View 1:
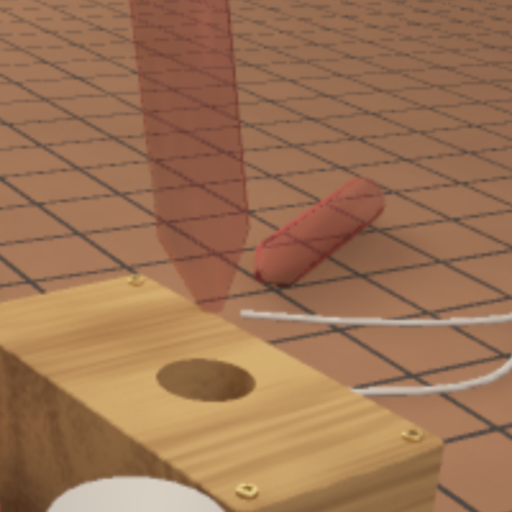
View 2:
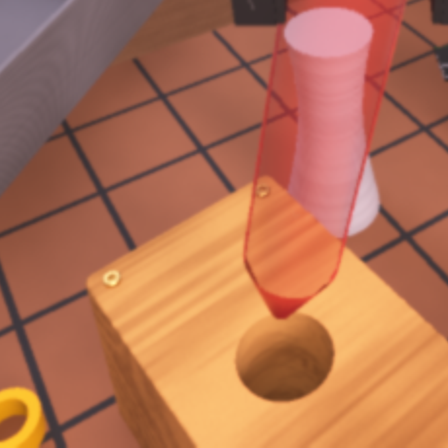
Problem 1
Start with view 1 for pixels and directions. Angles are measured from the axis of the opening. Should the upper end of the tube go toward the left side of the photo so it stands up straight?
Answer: No
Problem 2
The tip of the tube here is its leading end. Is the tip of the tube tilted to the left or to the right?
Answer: The tip is tilted to the right.
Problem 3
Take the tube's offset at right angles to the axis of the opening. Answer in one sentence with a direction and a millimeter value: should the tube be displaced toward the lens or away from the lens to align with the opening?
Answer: It should be displaced 0.8 mm toward the lens.
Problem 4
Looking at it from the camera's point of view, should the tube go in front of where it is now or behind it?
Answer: front
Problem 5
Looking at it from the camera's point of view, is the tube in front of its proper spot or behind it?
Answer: behind
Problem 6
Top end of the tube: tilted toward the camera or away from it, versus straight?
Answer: Away
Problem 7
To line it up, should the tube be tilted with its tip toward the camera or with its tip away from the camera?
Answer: Tilt it 2° with its tip away from the camera.
